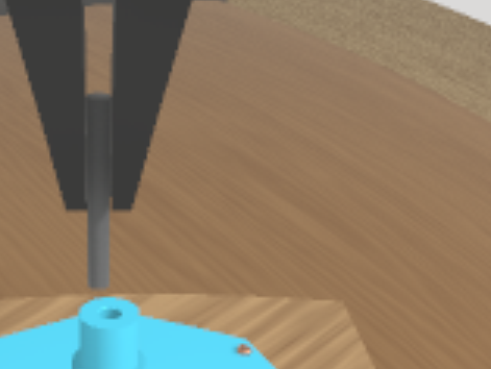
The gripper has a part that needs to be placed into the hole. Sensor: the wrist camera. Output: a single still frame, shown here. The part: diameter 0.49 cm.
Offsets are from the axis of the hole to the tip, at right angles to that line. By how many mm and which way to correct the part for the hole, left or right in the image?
3 mm right
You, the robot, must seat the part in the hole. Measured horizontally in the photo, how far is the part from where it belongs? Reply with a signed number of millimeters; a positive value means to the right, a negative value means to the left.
-3 mm
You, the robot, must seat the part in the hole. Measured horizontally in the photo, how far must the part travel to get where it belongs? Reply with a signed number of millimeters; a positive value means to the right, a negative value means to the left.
+3 mm
